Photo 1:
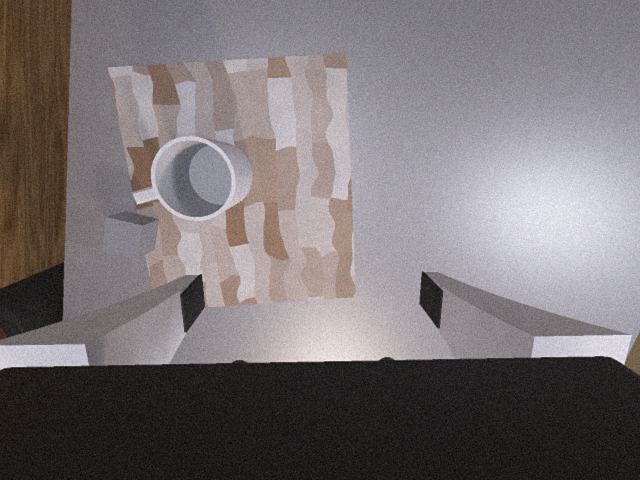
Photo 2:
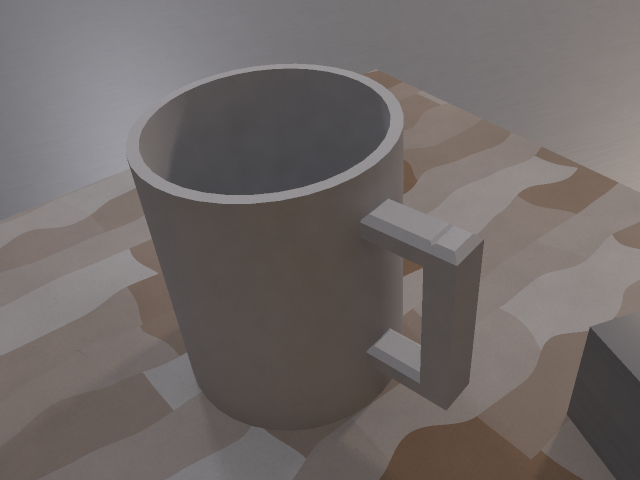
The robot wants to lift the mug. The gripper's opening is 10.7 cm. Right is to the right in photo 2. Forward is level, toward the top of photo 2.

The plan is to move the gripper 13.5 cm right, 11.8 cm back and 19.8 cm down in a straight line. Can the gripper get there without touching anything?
Yes.
